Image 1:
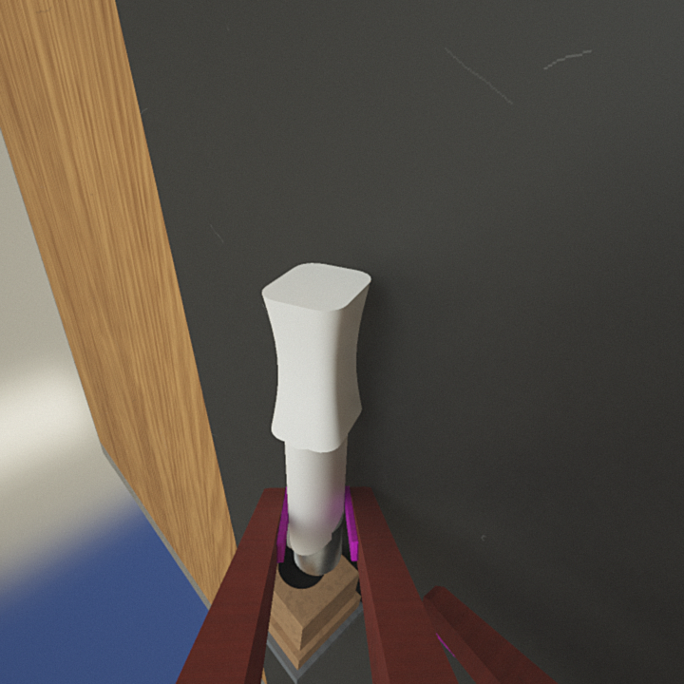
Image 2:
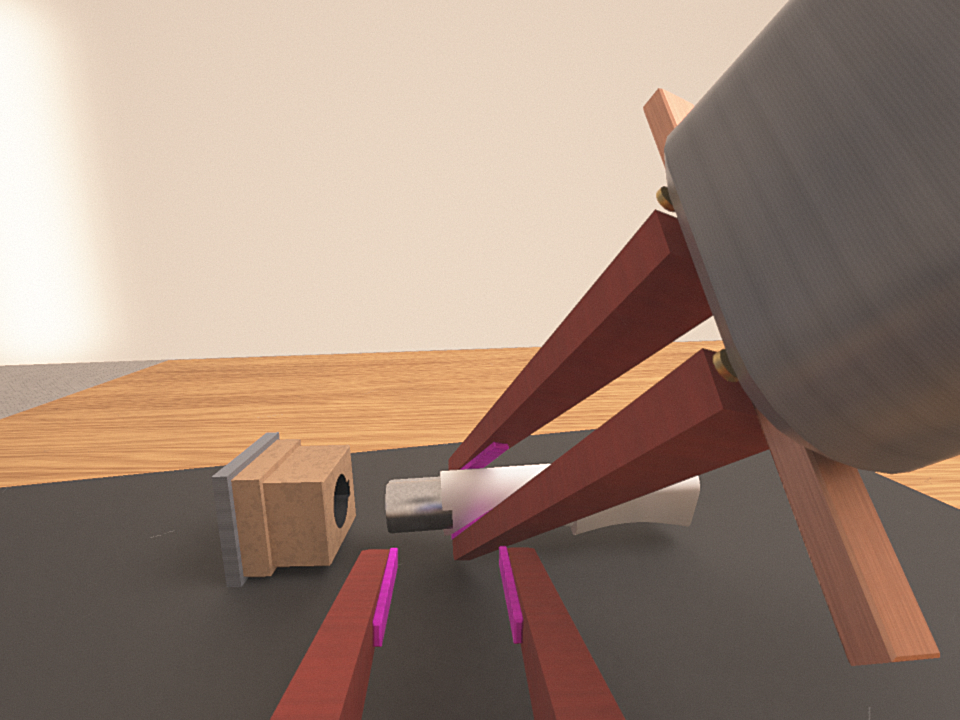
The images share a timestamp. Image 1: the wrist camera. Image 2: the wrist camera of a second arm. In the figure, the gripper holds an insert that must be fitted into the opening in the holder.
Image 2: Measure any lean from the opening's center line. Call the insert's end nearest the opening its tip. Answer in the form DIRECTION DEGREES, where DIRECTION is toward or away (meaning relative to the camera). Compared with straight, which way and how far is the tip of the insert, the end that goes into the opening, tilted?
toward 6

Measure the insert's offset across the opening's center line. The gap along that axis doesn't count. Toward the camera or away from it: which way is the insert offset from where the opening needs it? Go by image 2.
Toward

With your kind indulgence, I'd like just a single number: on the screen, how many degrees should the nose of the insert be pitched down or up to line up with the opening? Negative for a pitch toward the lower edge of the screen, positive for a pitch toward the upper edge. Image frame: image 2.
+3°

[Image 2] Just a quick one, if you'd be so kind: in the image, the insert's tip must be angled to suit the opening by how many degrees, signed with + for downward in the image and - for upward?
-3°

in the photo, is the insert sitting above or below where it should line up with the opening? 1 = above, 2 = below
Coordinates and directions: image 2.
2

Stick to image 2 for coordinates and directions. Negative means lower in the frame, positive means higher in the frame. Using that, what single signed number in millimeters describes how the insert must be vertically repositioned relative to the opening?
+2.6 mm

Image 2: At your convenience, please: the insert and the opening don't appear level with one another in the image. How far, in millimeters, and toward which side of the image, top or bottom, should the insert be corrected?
Toward the top, 2.6 mm
